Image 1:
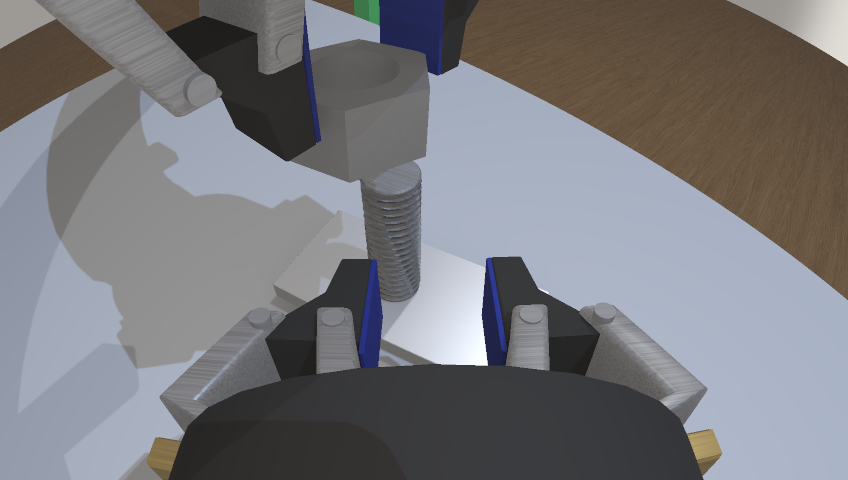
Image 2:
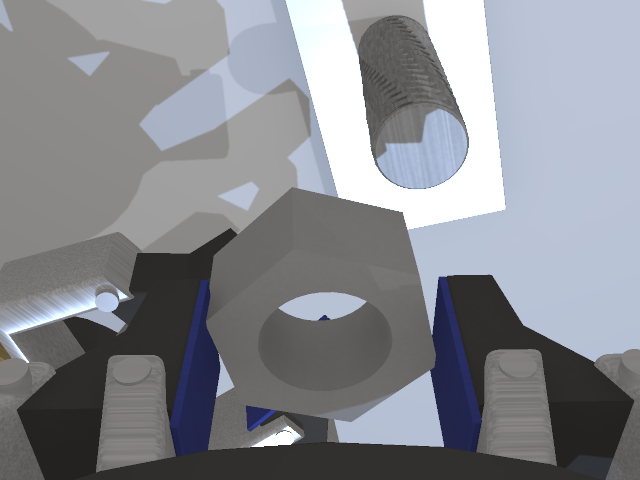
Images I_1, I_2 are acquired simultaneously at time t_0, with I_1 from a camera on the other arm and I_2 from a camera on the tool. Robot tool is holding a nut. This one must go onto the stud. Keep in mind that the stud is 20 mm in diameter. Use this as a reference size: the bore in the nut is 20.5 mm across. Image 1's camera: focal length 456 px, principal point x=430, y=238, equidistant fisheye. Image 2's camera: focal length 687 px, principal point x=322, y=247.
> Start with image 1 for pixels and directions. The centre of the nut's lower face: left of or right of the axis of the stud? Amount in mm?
left, 8.7 mm
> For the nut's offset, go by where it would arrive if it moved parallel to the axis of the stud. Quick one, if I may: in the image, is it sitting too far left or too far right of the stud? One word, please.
left
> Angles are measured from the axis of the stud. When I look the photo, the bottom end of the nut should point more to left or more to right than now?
right
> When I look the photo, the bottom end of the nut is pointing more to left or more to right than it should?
left
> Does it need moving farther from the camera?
Yes.
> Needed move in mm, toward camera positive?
-20.5 mm
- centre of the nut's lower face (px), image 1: x=355, y=134
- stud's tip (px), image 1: x=390, y=172
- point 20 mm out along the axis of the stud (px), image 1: x=388, y=118
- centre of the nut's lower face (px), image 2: x=320, y=275
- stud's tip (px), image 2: x=421, y=149
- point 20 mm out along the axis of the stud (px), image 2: x=435, y=202
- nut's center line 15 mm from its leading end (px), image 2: x=324, y=335
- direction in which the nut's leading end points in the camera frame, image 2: [-0.05, -0.58, 0.81]
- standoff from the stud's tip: 28.9 mm
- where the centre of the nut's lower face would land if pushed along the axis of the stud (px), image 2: x=319, y=190
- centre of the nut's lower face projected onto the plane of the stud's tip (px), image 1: x=364, y=221
